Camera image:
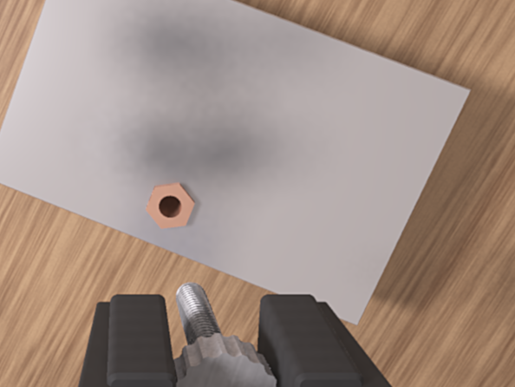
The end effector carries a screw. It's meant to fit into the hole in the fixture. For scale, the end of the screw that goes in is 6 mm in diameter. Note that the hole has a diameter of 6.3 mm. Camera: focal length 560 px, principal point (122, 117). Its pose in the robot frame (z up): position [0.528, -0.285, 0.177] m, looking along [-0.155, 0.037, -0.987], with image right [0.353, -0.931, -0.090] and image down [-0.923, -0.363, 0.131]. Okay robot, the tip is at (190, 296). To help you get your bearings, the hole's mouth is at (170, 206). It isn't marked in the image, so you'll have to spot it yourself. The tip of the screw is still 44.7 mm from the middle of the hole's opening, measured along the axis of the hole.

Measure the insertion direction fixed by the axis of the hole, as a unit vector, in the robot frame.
[0.00, 0.00, -1.00]

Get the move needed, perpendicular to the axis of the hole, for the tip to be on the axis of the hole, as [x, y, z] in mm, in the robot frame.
[2.7, 5.7, 0.0]

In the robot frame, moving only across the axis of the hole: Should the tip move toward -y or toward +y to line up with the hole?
+y

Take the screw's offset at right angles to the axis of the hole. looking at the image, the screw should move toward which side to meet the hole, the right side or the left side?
the left side

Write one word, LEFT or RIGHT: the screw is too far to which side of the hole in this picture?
RIGHT

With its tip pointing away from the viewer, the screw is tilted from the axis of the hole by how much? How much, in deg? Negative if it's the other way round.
+4

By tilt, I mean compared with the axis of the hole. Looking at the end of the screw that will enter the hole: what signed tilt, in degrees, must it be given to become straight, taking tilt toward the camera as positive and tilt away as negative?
4°

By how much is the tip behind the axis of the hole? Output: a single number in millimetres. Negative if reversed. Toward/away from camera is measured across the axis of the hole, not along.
+4.7

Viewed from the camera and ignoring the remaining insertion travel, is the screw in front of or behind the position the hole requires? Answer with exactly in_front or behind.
behind

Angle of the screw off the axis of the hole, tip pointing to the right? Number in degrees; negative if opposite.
-5

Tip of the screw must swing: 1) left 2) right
2

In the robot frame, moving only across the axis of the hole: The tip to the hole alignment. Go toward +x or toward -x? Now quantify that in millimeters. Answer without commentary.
2.7 mm +x

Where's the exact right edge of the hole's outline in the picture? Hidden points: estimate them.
(181, 206)

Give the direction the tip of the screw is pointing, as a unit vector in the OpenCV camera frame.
[0.00, -0.06, 1.00]

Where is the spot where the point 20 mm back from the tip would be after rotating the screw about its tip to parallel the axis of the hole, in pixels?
(194, 352)

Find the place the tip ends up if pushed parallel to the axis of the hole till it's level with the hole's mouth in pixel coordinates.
(185, 223)
